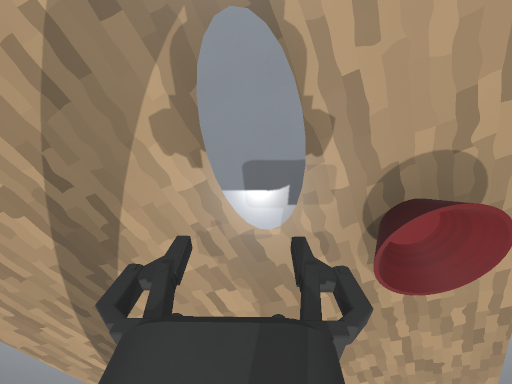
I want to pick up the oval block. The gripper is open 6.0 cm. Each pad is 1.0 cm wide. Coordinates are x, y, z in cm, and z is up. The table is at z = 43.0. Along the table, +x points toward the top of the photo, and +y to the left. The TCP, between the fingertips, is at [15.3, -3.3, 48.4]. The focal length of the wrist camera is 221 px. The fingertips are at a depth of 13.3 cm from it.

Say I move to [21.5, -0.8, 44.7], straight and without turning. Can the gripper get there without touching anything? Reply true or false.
false

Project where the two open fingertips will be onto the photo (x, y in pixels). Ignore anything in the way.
[151, 122] and [251, 122]
